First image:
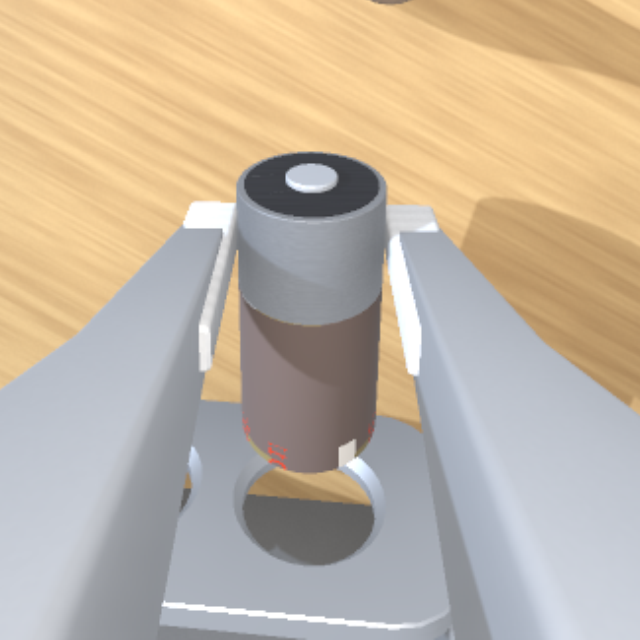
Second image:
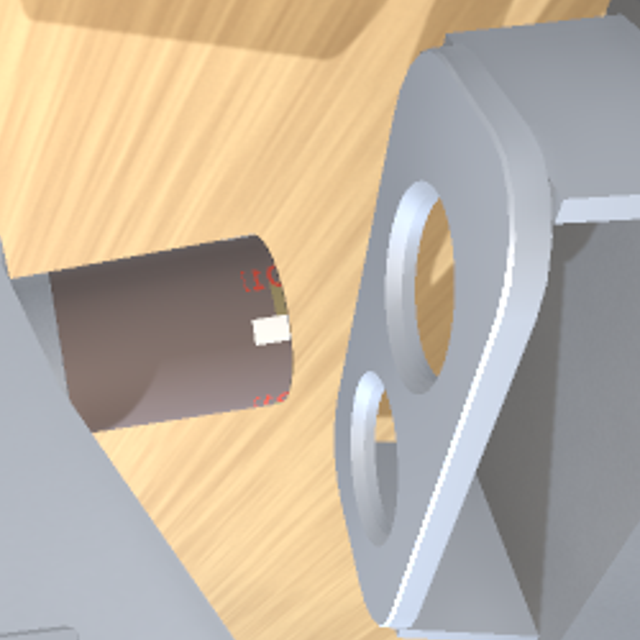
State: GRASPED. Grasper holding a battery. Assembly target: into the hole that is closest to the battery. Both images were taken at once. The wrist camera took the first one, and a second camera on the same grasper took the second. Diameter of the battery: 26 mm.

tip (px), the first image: [308, 413]
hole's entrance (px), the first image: [309, 495]
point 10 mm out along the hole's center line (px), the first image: [312, 450]
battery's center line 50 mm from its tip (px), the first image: [311, 181]
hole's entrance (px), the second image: [415, 289]
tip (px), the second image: [266, 318]
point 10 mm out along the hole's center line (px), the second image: [342, 292]
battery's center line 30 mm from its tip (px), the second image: [69, 352]
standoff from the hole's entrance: 21 mm
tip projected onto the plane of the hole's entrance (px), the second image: [421, 313]
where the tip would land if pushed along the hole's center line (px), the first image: [302, 512]
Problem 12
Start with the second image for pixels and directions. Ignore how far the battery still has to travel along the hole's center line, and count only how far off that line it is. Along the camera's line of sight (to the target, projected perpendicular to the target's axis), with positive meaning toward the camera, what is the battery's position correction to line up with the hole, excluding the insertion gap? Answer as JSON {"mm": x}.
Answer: {"mm": -3}
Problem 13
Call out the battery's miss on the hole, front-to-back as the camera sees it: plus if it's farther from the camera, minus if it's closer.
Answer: -3 mm
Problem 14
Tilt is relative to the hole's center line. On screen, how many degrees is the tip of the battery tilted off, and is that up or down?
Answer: 8°, up
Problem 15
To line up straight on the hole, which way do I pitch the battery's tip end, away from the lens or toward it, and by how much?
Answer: Toward the lens, 6°
